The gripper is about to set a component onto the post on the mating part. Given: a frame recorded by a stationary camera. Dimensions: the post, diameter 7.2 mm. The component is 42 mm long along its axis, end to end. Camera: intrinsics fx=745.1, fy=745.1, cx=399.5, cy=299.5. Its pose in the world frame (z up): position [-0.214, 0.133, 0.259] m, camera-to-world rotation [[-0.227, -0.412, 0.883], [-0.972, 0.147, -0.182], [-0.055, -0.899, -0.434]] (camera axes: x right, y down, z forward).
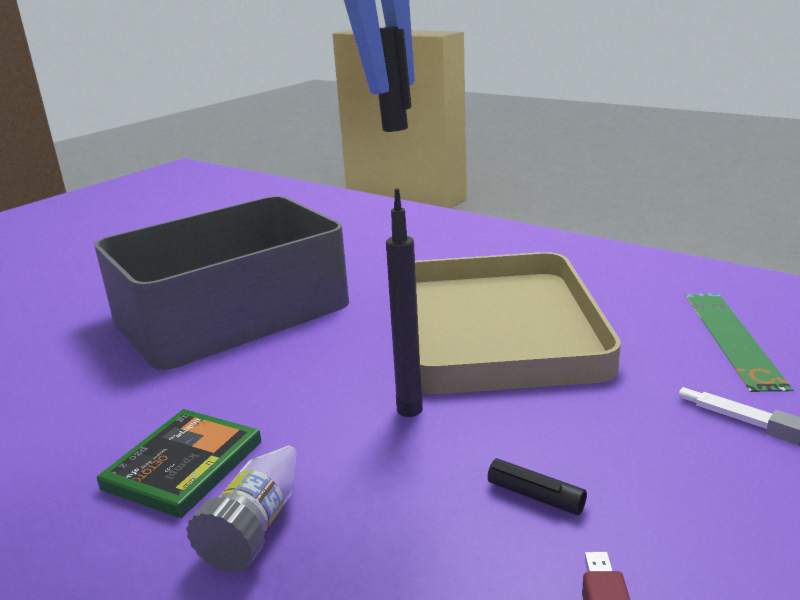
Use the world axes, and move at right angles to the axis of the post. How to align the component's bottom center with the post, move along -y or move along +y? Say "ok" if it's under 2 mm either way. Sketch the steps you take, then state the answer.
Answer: Move right ≈ -0.9 mm, along [-0.21, -0.98, 0.00]
Move to the far side ≈ 1.4 mm, along [0.98, -0.21, 0.00]
y: -0.9 × -0.98 + 1.4 × -0.21 = 0.6 mm
=> ok
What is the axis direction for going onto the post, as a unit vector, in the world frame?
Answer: [0.00, 0.00, -1.00]
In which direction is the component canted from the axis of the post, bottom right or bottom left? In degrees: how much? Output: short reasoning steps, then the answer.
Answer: Bottom at (395, 129)
30 mm back along its center line: (387, 57)
If it were straight, that would be at (391, 57)
The difference has a component of 3.8 px left
At about 2.38 px/mm, that's 3.8 / 2.38 = 1.6 mm
Its top leans asin(1.6 / 30) = 3° that way, so its bottom points right
=> right, 3°
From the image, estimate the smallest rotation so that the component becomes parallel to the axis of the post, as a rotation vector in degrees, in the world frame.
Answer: [2, -3, 0]
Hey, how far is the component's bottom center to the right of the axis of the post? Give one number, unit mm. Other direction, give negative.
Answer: 0.9
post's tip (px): (396, 188)
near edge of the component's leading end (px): (395, 131)
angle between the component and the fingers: 5°
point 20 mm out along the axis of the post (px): (394, 145)
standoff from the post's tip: 27.4 mm
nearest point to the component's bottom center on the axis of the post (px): (393, 128)
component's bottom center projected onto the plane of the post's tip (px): (398, 189)
